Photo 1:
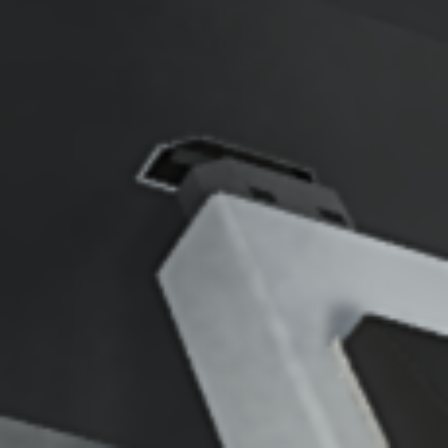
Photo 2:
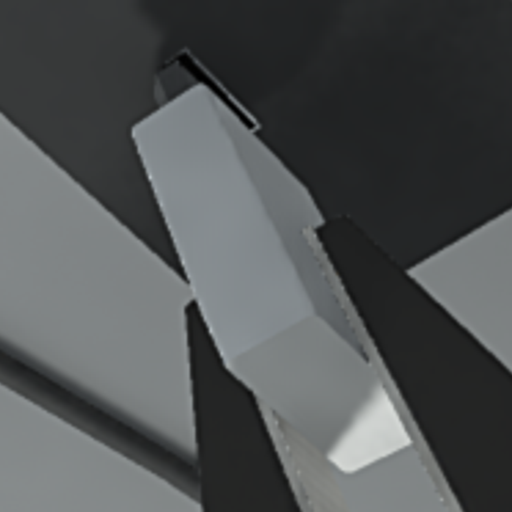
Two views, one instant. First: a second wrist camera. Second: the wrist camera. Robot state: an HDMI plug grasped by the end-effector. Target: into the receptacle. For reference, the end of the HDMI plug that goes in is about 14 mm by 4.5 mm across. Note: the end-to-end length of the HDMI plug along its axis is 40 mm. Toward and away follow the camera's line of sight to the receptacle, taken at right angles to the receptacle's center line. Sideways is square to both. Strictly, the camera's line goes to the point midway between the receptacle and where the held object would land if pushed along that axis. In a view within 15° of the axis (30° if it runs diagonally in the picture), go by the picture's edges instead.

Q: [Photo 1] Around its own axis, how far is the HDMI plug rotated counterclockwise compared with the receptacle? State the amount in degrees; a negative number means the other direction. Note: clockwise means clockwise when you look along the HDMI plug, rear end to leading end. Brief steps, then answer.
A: Across its leading end, its midline runs from (251, 213) to (280, 171)
Matched to the receptacle, that would run from (251, 213) to (280, 171)
So it's rolled about 0°
Answer: 0
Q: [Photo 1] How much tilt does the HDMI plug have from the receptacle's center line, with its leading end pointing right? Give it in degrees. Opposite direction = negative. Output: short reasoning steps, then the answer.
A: Leading end at (265, 192)
10 mm back along its center line: (306, 275)
If it were straight, that would be at (304, 279)
The difference has a component of 3.8 px right
At about 13.84 px/mm, that's 3.8 / 13.84 = 0.3 mm
Its rear end leans asin(0.3 / 10) = 2° that way, so its leading end points left
Answer: -2
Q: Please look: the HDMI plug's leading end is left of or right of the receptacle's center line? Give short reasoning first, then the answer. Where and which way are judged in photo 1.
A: Leading end at (265, 192), receptacle at (237, 178)
Gap along the axis ≈ 1.8 mm
Pushed straight in, it lands at (259, 178)
Its miss has a component of 20.1 px right
Scale that way ≈ 12.82 px/mm
Offset = 20.1 / 12.82 = 1.6 mm
Answer: Right
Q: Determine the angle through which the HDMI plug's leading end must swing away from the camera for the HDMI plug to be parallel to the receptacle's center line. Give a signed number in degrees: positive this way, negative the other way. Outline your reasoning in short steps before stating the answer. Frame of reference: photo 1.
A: If it were straight, the HDMI plug would be seen about 44° from end-on
It's seen about 43° from end-on
Its rear end leans 44 - 43 = 1° towards the camera, so its leading end points away from the camera
Answer: -1
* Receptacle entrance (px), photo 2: (202, 102)
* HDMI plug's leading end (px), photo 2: (194, 106)
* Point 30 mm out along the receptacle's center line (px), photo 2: (307, 291)
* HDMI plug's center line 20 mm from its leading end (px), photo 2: (253, 231)
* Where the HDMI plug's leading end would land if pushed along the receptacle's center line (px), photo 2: (189, 97)
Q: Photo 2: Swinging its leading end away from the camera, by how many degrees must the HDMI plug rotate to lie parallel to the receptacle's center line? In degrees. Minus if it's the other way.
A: 1
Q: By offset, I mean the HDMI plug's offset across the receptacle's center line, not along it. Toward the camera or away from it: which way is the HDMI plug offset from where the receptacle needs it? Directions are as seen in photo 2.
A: Toward
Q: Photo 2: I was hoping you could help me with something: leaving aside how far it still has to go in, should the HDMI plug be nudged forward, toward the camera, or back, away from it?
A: back
